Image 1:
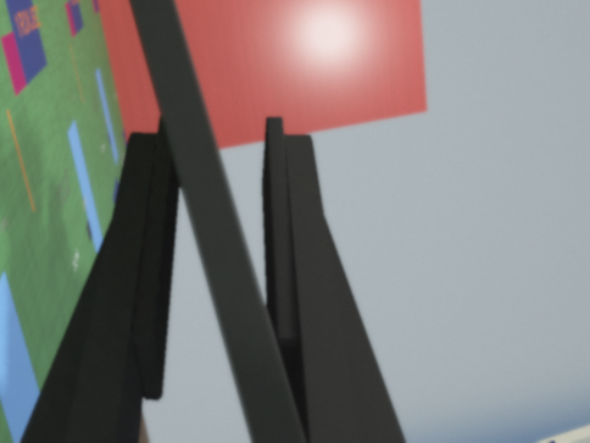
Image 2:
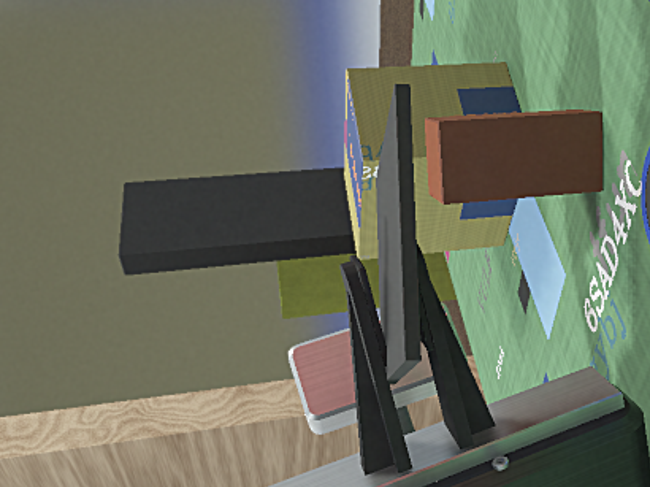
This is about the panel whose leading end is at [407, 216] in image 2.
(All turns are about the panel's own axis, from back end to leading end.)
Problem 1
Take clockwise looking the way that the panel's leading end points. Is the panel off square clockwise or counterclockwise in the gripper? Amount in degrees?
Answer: 17 degrees counterclockwise
